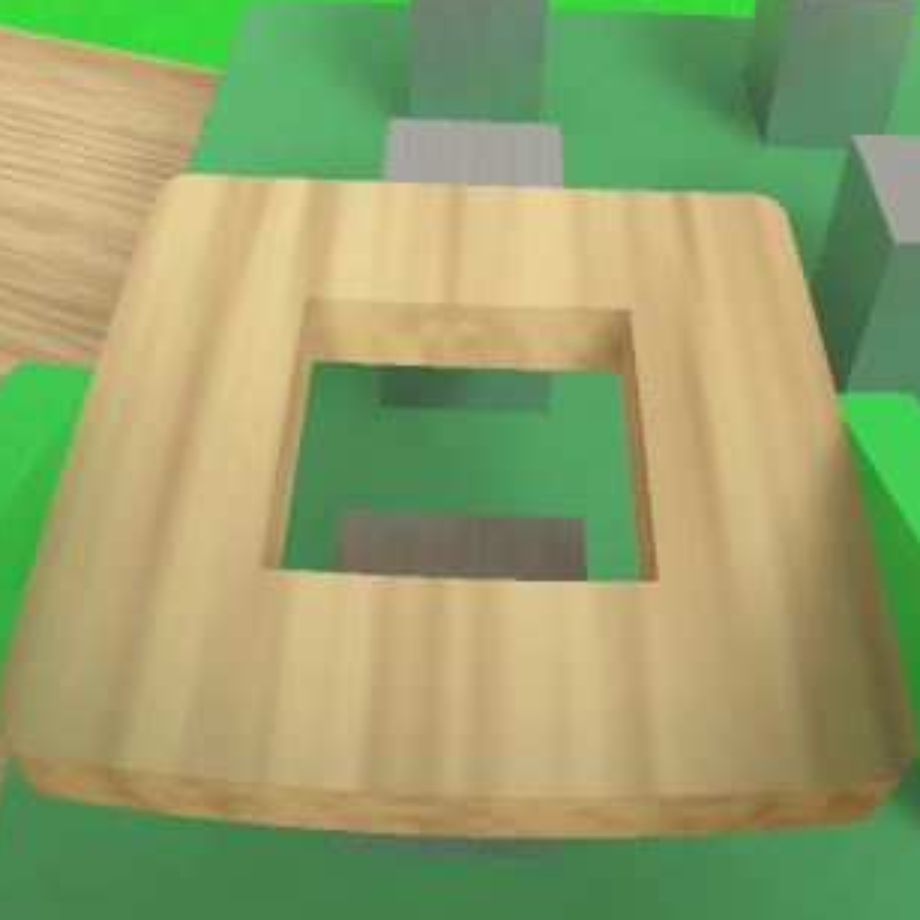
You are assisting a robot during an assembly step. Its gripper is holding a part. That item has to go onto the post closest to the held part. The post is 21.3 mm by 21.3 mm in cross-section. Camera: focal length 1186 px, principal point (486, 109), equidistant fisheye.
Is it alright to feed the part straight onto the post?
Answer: Yes. It's lined up and straight, so push it straight on.
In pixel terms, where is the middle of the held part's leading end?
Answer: (462, 490)
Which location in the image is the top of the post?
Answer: (458, 617)
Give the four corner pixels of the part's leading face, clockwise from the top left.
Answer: (174, 234), (766, 255), (889, 821), (13, 792)
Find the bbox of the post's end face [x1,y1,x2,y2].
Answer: [314, 508, 594, 735]
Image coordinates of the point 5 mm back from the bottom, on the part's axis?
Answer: (463, 446)
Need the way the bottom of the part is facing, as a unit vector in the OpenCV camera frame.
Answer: [-0.03, 0.82, 0.57]
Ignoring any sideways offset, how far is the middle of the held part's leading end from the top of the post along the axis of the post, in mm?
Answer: 17 mm
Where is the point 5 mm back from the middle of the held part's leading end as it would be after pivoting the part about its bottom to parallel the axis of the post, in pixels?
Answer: (463, 446)
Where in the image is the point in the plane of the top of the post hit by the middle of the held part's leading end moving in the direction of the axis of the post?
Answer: (458, 611)
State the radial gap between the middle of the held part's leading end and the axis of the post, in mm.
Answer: 1
